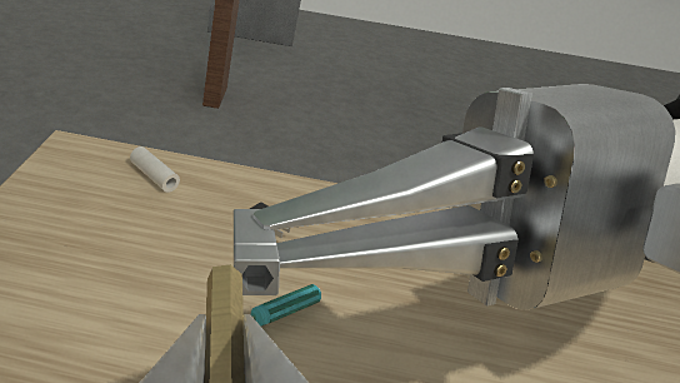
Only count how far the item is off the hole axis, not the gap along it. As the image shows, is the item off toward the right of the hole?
No

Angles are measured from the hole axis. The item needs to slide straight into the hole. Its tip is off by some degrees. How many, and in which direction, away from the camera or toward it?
15 degrees, toward the camera.

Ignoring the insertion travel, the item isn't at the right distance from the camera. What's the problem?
It's too close to the camera.

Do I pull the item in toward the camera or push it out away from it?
Push it out away from the camera, 8 mm.

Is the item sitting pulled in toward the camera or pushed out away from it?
Pulled in toward the camera, 8 mm.

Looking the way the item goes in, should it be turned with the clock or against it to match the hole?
With it

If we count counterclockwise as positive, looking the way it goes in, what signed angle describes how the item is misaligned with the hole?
11°

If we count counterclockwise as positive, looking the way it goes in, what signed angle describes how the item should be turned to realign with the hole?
-11°
